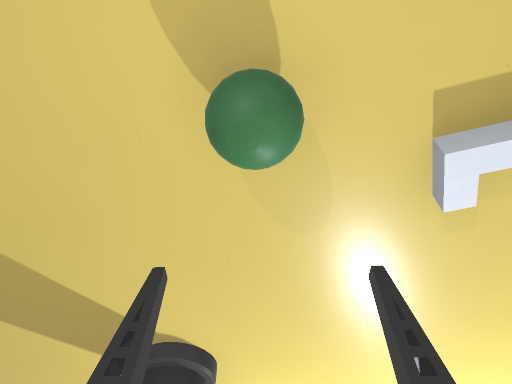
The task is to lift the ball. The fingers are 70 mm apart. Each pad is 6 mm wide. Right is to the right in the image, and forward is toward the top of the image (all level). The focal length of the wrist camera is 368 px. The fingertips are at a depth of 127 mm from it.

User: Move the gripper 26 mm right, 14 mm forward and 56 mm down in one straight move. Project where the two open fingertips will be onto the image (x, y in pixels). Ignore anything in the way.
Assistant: (245, 155) and (404, 152)

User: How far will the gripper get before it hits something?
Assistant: All the way

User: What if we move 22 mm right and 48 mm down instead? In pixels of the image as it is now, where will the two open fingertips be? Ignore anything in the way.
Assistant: (238, 189) and (394, 187)

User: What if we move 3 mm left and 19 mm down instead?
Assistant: (167, 235) and (349, 233)

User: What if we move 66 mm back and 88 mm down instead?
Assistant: (209, 235) and (318, 234)
